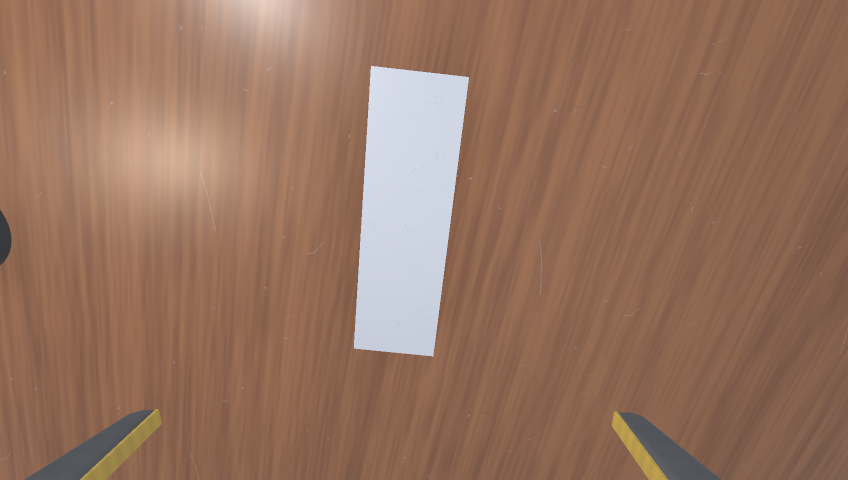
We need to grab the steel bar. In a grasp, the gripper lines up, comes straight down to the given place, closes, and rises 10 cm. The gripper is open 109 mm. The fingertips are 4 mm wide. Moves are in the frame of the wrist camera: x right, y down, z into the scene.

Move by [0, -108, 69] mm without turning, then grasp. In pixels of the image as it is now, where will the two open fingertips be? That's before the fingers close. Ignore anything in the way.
[282, 95] and [524, 94]

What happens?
It swings in the fingers, since they grip too far from its center of mass.

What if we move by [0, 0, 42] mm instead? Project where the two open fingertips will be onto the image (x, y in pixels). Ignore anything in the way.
[251, 355] and [546, 356]

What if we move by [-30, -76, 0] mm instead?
[36, 103] and [486, 101]
